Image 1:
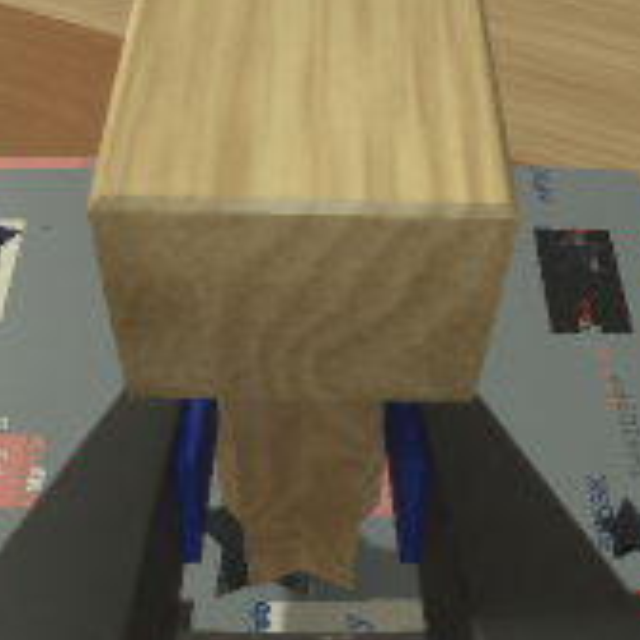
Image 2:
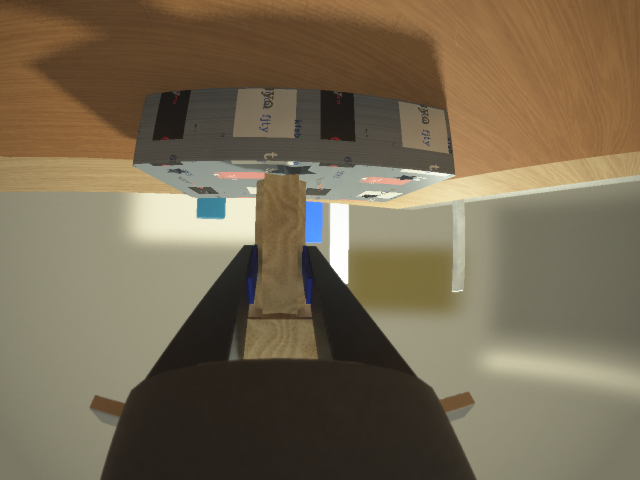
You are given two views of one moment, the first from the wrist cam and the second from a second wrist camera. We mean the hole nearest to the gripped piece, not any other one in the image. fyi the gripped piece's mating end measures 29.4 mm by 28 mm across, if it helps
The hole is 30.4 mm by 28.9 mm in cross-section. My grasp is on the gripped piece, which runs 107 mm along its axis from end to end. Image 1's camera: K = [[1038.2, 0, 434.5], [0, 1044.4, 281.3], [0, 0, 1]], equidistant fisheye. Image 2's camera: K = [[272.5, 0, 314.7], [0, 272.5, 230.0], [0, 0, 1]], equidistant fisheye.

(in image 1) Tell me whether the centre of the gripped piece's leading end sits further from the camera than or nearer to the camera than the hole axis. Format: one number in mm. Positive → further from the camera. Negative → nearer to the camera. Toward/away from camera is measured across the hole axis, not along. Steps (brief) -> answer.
Image 1: tip at (300, 527), hole at (266, 536)
Image 2: tip at (281, 179), hole at (292, 171)
Let g be the gap along the axis, d the offset away from image 1's camera, and s the offset to the right in image 1
s ≈ 6.4 mm
In image 1 it looks 1.3 mm out along the axis: 0.45 g + 0.89 d - 0.03 s = 1.3
In image 2 it looks 4.9 mm out along the axis: 0.97 g + 0.26 d = 4.9
Solving: g = 5.3 mm, d = -1.0 mm
Final answer: -1.0
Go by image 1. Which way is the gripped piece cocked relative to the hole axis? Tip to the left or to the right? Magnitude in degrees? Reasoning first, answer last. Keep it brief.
Tip at (300, 527)
50 mm back along its center line: (300, 376)
If it were straight, that would be at (300, 368)
The difference has a component of 0.4 px to the right
At about 6.95 px/mm, that's 0.4 / 6.95 = 0.1 mm
Its tail end leans asin(0.1 / 50) = 0° that way
Final answer: 0°
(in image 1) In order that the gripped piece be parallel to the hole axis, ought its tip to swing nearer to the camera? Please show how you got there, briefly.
Tip at (300, 527)
50 mm back along its center line: (300, 376)
If it were straight, that would be at (300, 368)
The difference has a component of 8.8 px nearer to the camera
At about 5.7 px/mm, that's 8.8 / 5.7 = 1.5 mm
Its tail end leans asin(1.5 / 50) = 2° that way, so its tip points further from the camera
Final answer: yes
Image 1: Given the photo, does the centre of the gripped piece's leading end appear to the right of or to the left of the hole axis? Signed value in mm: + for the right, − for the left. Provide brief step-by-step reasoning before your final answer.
Tip at (300, 527), hole at (266, 536)
Gap along the axis ≈ 5.4 mm
Pushed straight in, it lands at (300, 540)
Its miss has a component of 33.8 px to the right
Scale that way ≈ 5.3 px/mm
Offset = 33.8 / 5.3 = 6.4 mm
Final answer: 6.4
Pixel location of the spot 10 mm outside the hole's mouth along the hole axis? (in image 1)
(264, 511)
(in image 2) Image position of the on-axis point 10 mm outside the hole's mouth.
(292, 187)
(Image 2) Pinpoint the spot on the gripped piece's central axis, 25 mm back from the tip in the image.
(280, 222)
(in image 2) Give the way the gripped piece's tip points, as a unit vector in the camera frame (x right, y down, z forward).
[0.01, -1.00, 0.07]
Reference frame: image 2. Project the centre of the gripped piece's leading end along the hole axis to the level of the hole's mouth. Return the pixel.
(281, 170)
